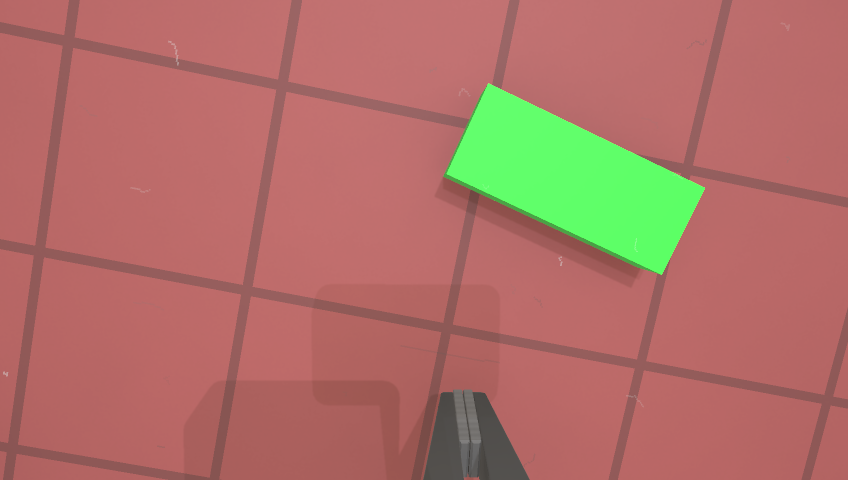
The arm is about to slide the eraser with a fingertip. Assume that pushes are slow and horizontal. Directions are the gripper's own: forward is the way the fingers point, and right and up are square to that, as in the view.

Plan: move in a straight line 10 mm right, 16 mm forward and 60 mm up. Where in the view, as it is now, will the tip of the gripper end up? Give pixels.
(509, 157)

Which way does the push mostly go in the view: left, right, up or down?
up

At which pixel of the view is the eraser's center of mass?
(568, 182)

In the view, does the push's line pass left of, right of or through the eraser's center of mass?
Left of it

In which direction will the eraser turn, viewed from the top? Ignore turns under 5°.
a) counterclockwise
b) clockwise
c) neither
b
